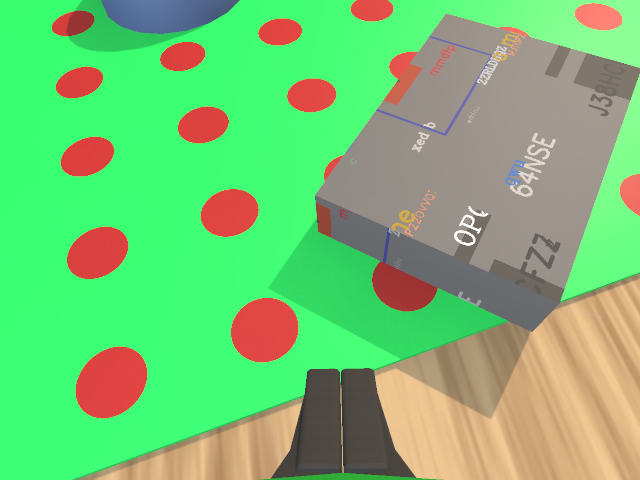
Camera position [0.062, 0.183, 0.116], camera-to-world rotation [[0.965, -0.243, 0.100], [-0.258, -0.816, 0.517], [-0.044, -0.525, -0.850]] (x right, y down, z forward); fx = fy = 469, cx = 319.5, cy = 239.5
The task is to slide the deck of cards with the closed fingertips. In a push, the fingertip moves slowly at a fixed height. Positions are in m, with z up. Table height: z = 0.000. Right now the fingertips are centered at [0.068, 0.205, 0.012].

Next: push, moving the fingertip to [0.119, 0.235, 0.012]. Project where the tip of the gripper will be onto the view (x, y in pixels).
[500, 234]

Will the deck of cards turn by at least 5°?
Yes.

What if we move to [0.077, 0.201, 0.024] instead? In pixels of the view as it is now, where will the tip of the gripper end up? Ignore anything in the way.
[395, 397]
